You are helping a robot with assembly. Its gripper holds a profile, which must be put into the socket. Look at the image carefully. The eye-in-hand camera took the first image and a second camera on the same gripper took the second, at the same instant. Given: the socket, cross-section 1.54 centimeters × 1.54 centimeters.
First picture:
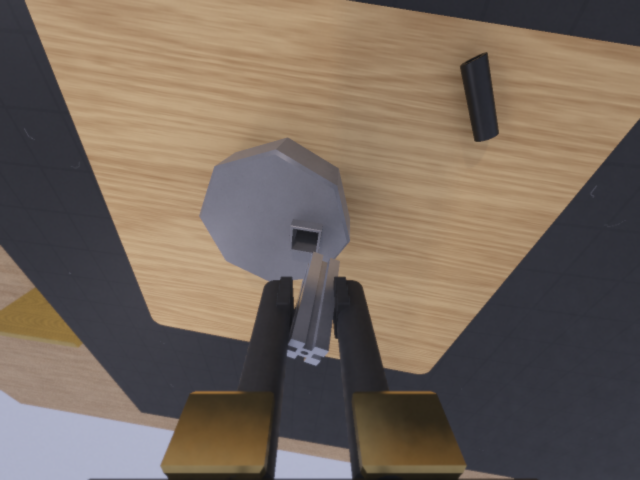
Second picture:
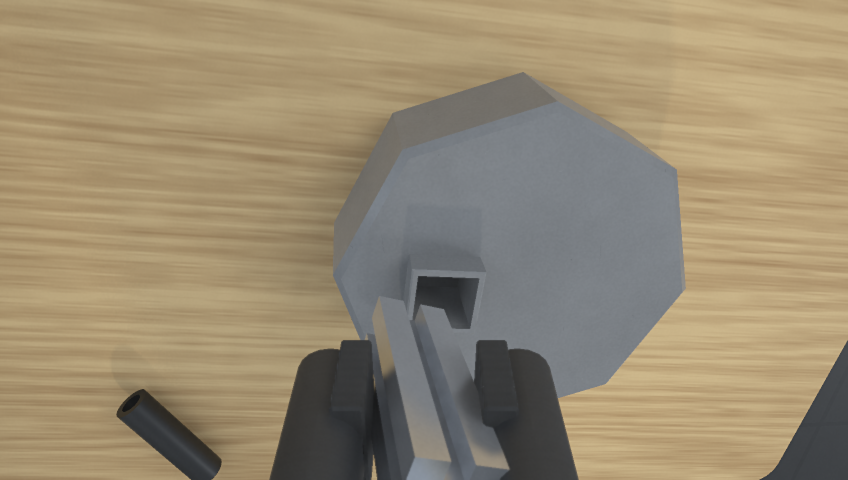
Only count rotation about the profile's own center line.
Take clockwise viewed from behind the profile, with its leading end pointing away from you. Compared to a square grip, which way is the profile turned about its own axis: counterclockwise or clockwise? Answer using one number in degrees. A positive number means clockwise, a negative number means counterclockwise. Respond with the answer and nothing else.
18
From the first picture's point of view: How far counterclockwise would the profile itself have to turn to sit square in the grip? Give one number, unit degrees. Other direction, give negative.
18
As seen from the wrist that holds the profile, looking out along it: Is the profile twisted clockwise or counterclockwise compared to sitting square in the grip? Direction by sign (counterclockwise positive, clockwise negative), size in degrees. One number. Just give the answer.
-18
